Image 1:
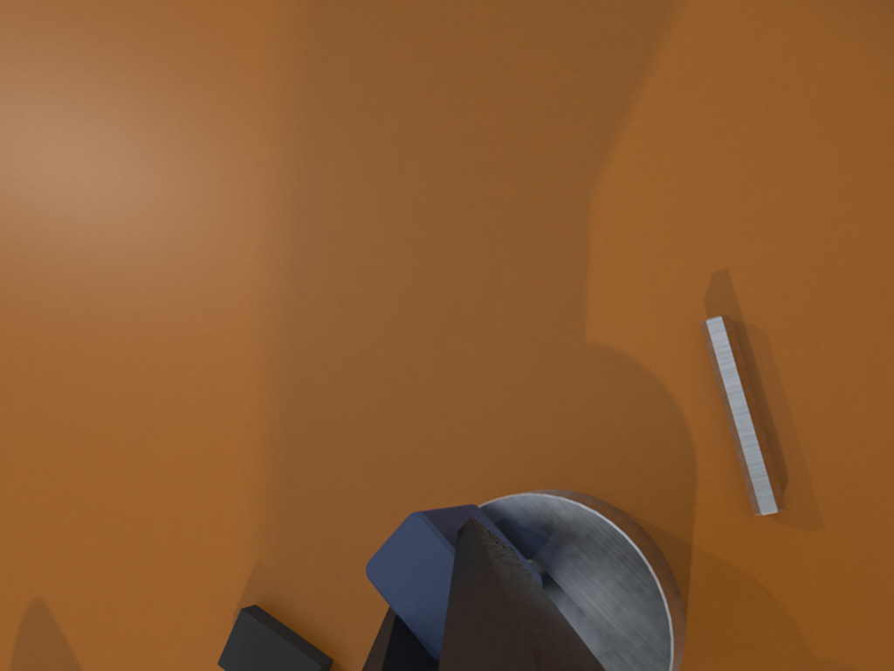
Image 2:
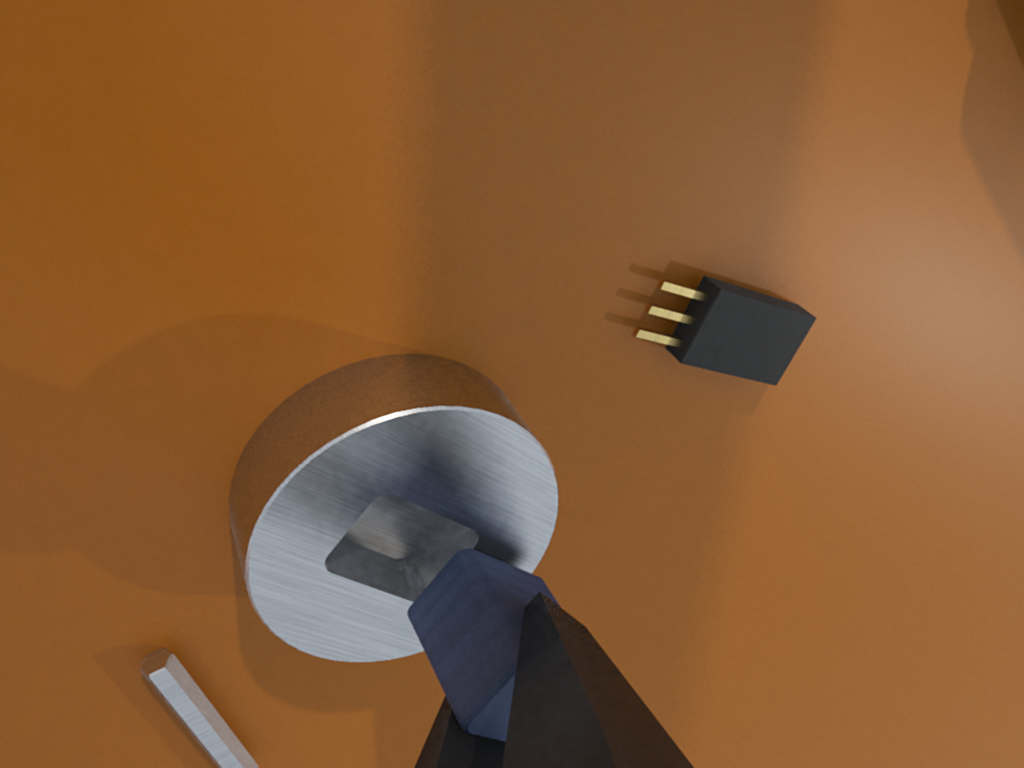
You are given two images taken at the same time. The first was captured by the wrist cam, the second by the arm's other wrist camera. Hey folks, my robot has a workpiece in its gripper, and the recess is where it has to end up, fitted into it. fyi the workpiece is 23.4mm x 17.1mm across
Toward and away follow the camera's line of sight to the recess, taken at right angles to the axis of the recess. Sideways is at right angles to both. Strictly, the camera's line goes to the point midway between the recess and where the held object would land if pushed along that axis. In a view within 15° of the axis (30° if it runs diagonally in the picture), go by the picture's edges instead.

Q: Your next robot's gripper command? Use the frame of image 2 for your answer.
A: Shift the workpiece 7.8 mm left and 14.4 mm toward the camera. Then slide it straight in.
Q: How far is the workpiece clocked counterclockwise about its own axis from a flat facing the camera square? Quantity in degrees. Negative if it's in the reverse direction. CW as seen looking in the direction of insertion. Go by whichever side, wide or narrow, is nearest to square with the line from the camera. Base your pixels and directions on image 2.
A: +27
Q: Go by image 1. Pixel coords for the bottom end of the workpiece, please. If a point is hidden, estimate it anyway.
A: (483, 568)
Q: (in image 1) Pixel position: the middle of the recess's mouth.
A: (542, 627)
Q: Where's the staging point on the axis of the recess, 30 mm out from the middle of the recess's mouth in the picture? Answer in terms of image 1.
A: (491, 663)
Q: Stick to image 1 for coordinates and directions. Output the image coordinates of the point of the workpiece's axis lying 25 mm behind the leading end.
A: (430, 585)
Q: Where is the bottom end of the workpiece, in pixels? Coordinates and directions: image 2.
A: (476, 595)
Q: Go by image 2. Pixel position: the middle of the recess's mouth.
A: (404, 551)
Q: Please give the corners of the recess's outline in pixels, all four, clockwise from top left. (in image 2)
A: (382, 489), (485, 534), (423, 605), (317, 568)
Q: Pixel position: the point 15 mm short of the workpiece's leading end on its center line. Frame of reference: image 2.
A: (510, 656)
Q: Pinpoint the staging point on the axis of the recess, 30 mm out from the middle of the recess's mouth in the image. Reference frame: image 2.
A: (465, 682)
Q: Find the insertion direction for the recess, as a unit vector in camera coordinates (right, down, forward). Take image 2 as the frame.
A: [-0.39, -0.52, 0.76]
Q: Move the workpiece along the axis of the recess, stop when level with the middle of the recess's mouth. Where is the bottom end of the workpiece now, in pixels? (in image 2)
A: (468, 580)
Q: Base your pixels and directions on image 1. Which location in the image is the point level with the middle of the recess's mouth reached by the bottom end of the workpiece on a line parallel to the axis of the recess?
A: (490, 565)
